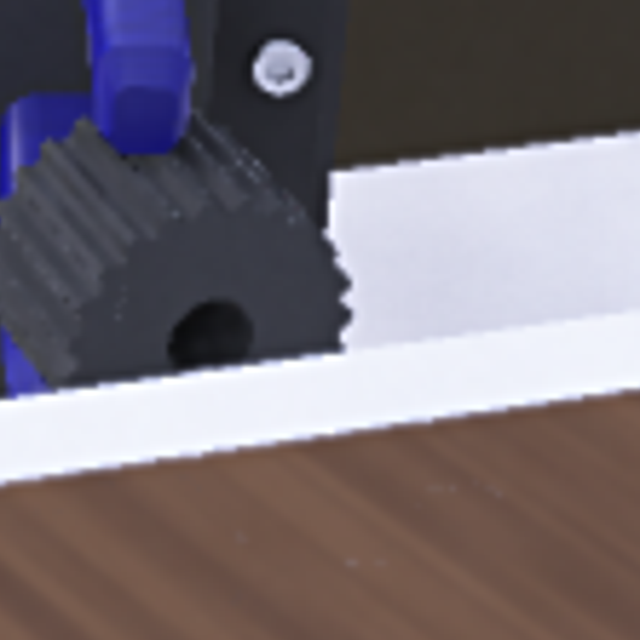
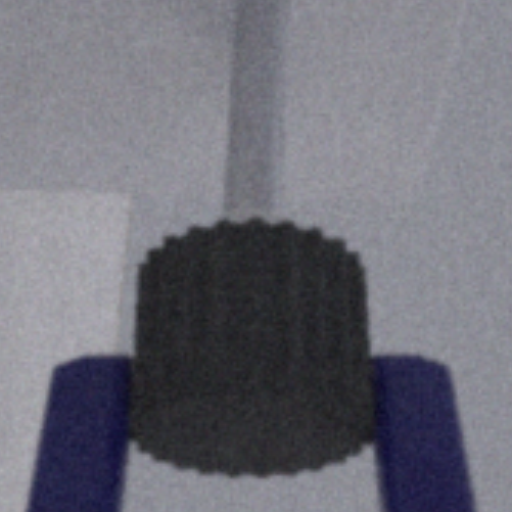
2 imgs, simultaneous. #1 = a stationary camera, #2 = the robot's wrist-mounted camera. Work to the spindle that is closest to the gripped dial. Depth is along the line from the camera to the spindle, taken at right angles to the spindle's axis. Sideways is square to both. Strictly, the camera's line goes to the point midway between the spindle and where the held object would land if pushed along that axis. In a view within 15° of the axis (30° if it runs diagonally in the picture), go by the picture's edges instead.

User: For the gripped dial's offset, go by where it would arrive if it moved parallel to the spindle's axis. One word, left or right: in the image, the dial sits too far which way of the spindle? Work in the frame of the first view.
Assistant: right
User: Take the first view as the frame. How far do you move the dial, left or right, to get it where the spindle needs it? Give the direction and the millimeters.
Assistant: 4 mm left
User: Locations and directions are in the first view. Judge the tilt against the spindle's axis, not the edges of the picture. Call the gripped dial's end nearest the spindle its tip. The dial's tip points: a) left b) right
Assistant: a
